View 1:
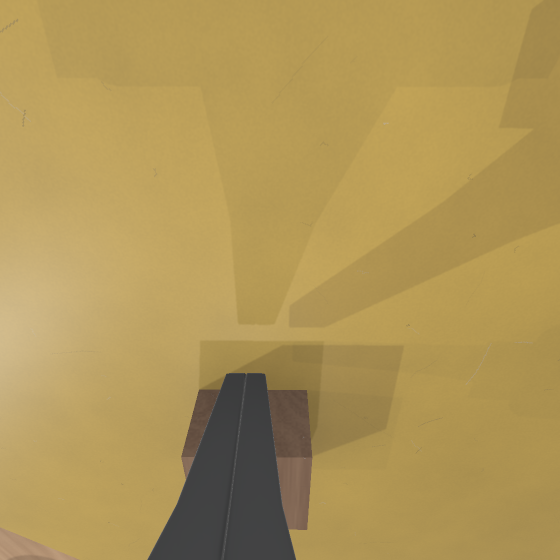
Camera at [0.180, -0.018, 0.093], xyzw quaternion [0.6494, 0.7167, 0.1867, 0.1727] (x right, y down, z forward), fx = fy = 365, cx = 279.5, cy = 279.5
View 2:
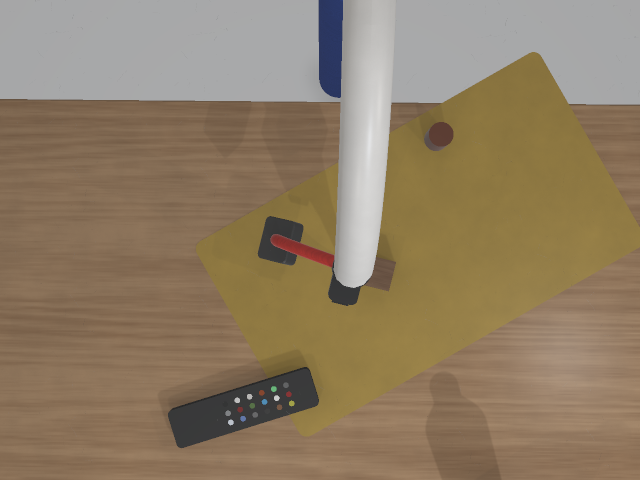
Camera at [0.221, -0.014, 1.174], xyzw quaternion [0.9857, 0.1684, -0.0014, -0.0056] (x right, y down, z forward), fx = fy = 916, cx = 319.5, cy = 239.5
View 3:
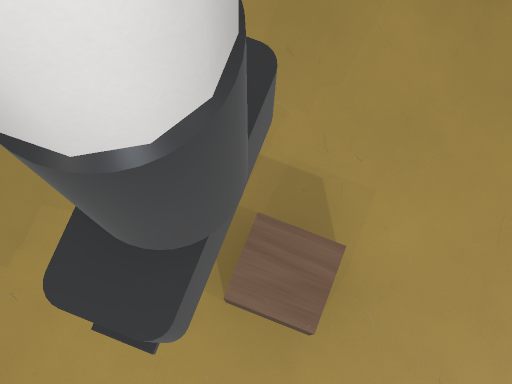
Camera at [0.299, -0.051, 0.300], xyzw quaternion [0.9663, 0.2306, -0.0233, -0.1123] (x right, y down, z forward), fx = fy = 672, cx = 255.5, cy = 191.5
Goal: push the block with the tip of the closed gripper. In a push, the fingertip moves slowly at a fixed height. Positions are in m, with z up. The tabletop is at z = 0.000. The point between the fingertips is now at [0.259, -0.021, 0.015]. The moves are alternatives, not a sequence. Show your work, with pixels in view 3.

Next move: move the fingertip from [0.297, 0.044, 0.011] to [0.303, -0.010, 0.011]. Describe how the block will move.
Center of mass: [284, 275]
Path: [344, 153] to [302, 265]
Looking along the push, its line passes 0.006 m left of the center of mass.
Pushing on the left turns it clockwise.
Answer: It slides, and turns clockwise by about 10° (seen from above).

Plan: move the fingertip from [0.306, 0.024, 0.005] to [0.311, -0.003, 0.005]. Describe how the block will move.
Center of mass: [284, 275]
Path: [341, 203] to [325, 263]
Looking along the push, its line passes 0.016 m left of the center of mass.
Pushing on the left turns it clockwise.
Answer: It slides, and turns clockwise by about 20° (seen from above).

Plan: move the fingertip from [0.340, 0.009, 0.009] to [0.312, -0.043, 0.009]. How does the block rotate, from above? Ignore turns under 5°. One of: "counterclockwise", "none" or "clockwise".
Center of mass: [284, 275]
Path: [398, 267] to [287, 347]
Looking along the push, its line passes 0.026 m left of the center of mass.
Pushing on the left turns it clockwise.
Answer: clockwise

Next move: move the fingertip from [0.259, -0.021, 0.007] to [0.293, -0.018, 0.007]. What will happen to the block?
Center of mass: [284, 275]
Path: [200, 244] to [274, 273]
The line of the push goes through the center of mass.
That leaves almost no lever to turn it.
Answer: It slides along with almost no turn.

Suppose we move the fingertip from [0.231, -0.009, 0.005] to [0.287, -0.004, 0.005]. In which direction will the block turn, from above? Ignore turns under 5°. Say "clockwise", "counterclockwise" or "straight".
Center of mass: [284, 275]
Path: [158, 195] to [274, 239]
Looking along the push, its line passes 0.014 m left of the center of mass.
Pushing on the left turns it clockwise.
Answer: clockwise
